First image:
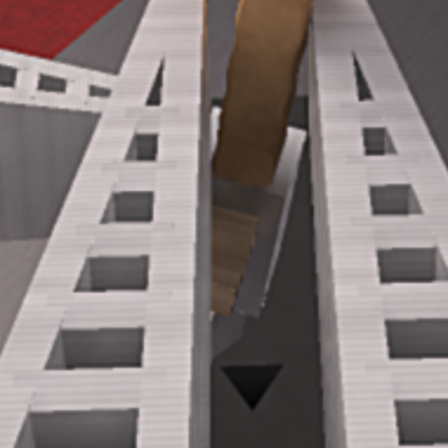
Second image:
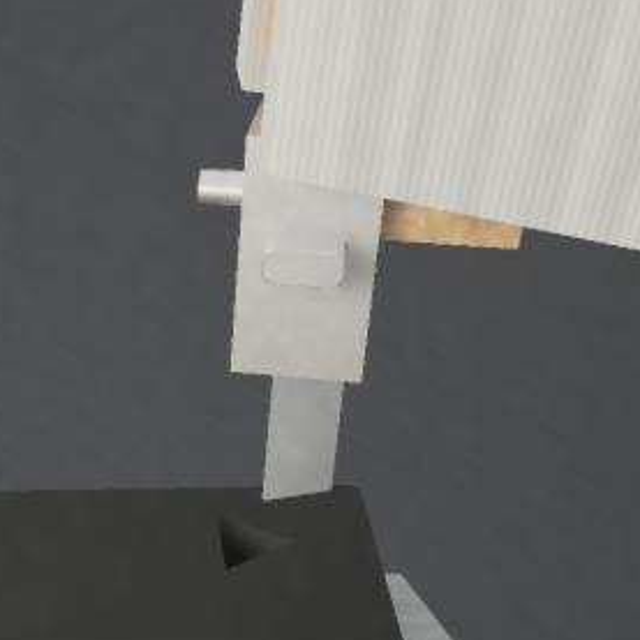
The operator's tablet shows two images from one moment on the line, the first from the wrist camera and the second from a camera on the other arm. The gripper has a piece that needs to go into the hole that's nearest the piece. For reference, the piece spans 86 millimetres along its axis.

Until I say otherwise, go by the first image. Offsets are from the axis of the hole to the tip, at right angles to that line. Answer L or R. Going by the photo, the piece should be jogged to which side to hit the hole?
R
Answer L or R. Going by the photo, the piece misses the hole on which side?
L
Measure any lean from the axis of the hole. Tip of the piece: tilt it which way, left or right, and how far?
9° to the right
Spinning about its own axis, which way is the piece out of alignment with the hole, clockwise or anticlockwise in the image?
It's out clockwise.
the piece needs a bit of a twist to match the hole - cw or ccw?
ccw
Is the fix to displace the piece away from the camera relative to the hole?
Yes
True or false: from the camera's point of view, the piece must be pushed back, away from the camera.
True
